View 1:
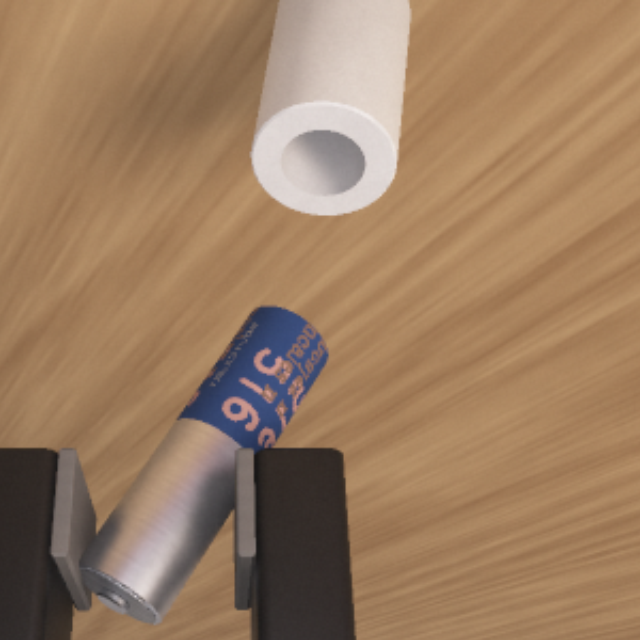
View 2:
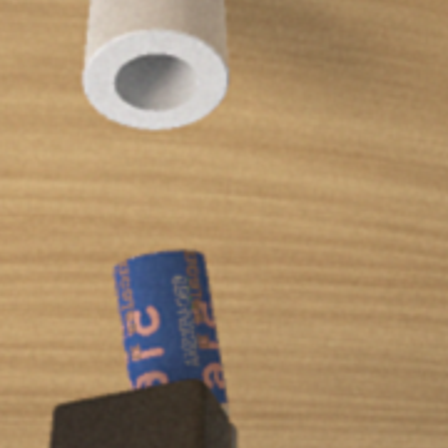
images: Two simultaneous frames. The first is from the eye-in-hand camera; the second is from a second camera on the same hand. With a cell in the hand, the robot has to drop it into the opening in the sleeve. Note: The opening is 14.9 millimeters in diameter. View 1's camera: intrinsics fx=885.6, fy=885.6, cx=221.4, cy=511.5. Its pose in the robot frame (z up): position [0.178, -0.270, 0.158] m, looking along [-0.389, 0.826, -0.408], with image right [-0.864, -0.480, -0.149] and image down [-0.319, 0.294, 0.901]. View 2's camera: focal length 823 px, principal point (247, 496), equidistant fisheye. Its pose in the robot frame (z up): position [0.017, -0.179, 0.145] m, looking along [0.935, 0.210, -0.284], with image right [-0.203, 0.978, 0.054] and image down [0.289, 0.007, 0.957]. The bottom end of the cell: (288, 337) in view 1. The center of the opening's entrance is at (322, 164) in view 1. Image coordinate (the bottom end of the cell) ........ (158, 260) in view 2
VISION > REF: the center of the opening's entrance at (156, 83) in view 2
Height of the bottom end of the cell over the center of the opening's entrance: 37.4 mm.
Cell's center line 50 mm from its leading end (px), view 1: (115, 597)
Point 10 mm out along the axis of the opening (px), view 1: (316, 207)
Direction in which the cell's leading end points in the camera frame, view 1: [0.50, -0.79, 0.36]
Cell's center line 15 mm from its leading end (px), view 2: (173, 356)
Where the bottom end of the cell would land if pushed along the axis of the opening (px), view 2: (158, 89)
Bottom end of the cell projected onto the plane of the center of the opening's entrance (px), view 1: (314, 162)
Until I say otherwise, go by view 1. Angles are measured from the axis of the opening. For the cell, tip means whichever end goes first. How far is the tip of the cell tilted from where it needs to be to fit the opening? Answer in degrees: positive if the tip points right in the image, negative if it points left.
+22°
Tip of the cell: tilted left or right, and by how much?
Right by 22°
